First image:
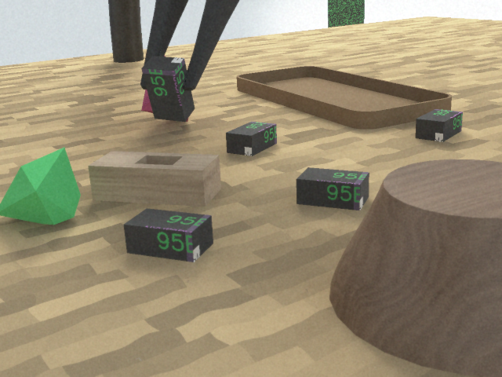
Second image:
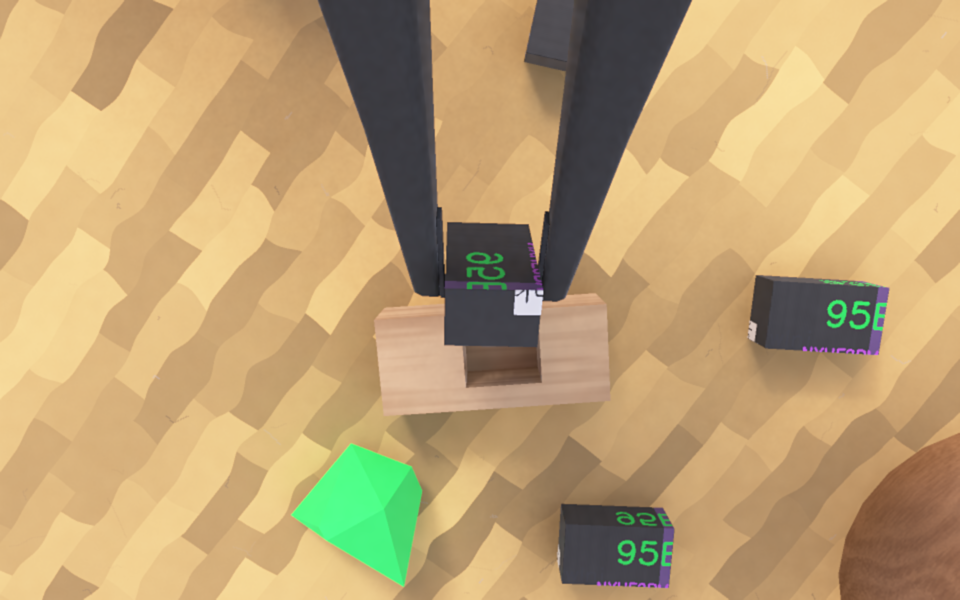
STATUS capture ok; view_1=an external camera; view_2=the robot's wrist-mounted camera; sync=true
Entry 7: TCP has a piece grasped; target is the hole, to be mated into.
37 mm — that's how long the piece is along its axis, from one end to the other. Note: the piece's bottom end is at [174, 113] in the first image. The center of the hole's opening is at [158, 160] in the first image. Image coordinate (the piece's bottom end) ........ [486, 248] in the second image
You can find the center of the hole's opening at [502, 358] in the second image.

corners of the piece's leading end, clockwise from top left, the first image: [164, 105], [195, 108], [185, 122], [154, 119]
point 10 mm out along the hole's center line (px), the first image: [157, 143]
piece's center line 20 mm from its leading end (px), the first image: [168, 87]
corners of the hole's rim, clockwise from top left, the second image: [461, 333], [539, 328], [542, 382], [465, 387]
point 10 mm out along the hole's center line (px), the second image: [502, 366]
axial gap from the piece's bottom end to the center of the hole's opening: 20 mm
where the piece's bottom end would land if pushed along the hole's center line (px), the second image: [486, 242]
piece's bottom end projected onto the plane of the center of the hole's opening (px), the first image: [177, 143]
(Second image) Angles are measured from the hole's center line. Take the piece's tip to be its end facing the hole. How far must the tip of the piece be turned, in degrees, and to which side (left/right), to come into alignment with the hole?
2.1 degrees, right
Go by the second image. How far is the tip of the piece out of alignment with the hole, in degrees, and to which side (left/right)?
2.1 degrees, left
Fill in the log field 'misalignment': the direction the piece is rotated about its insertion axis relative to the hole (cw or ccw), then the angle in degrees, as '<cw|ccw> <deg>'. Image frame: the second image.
cw 6.3
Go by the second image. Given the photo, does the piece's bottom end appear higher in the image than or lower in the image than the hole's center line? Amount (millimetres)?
36 mm higher
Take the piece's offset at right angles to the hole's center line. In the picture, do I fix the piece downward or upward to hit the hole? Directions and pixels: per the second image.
Fix it downward in the picture.
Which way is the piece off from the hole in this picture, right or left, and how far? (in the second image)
Left, 5 mm
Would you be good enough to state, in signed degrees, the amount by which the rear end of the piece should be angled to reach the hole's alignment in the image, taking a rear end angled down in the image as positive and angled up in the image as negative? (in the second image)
-20.9°
